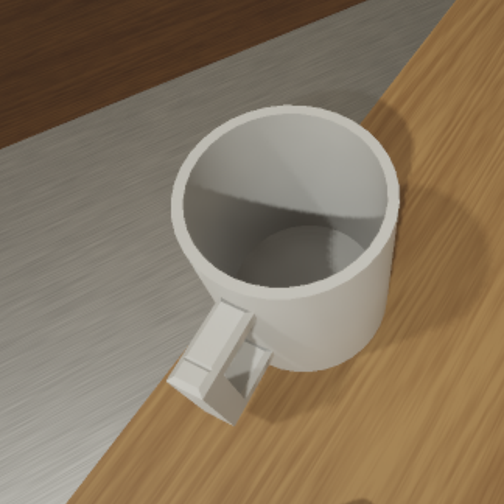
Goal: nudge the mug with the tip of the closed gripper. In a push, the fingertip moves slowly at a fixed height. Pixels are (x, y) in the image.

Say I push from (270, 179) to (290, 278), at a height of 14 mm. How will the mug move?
It slides along with almost no turn.
